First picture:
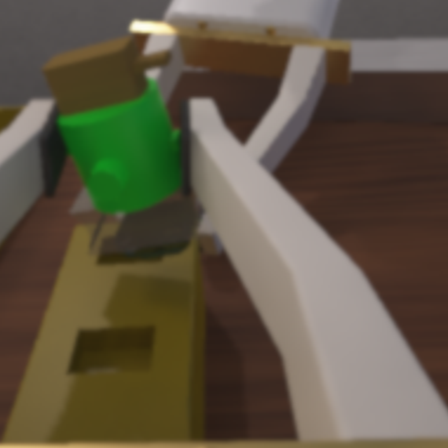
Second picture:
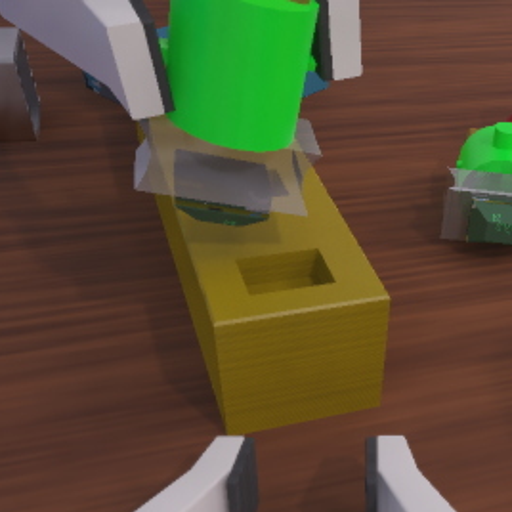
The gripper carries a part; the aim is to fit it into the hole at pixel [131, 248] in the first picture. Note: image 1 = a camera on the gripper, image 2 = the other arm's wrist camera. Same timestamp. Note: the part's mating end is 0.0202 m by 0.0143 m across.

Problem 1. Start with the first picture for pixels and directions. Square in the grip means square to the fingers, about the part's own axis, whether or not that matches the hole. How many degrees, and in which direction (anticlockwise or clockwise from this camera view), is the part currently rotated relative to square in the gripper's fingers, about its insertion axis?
11°, clockwise
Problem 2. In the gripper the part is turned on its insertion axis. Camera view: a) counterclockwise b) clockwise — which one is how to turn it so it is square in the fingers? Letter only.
a
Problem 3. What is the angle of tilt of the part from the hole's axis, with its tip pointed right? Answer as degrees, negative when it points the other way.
12
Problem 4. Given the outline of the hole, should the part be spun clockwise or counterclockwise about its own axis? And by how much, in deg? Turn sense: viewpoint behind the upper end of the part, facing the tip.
Counterclockwise, 8 deg
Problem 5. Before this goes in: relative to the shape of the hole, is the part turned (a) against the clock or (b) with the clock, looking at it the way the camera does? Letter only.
b
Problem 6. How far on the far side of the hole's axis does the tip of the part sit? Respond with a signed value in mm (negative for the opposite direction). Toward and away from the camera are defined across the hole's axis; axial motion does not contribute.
-15
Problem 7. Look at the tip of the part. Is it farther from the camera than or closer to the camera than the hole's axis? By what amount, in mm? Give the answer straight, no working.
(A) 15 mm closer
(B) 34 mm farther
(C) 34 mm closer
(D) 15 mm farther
A
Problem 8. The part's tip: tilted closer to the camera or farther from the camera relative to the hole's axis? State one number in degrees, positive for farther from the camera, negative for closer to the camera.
-3
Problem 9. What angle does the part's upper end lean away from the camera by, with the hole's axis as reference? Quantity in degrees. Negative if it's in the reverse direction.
3
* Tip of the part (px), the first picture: (165, 248)
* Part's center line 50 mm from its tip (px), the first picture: (103, 92)
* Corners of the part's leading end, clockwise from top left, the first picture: (152, 243), (183, 238), (179, 254), (146, 259)
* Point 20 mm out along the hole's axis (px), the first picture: (122, 193)
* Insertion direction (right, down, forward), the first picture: [0.09, 0.91, 0.41]
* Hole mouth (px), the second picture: (285, 270)
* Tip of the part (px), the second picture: (218, 216)
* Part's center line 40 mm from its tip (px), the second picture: (242, 28)
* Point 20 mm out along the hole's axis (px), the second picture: (282, 191)
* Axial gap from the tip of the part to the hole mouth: 9 mm
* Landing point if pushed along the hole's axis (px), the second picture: (221, 248)
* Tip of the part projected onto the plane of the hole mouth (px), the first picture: (168, 273)
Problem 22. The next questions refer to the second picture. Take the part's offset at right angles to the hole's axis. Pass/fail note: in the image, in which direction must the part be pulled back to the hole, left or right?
Right
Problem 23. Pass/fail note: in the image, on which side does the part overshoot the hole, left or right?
Left
